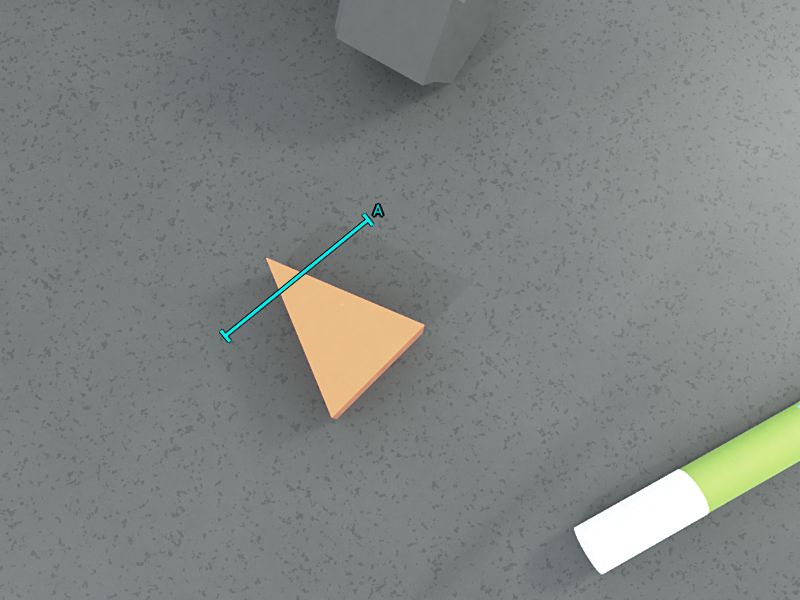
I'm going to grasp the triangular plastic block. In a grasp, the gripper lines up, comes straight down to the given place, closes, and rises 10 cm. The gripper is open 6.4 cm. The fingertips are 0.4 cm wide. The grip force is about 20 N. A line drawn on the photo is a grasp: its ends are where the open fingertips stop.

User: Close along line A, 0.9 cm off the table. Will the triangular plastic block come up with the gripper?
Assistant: Yes.

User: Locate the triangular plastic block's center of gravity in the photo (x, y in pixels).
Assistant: (342, 336)
